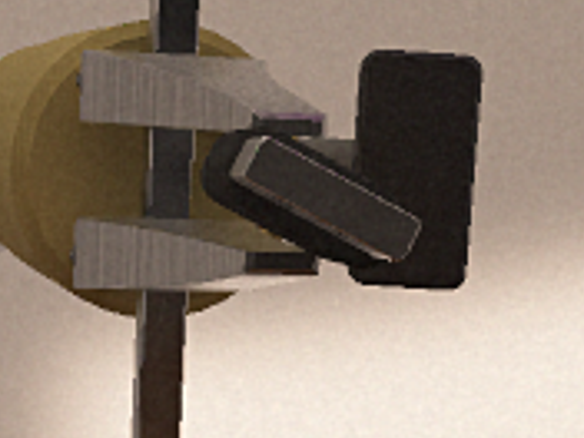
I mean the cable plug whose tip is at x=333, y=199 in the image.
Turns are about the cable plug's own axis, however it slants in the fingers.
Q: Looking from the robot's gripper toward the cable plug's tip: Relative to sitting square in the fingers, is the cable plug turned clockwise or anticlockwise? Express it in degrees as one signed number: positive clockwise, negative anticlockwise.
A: -25.8
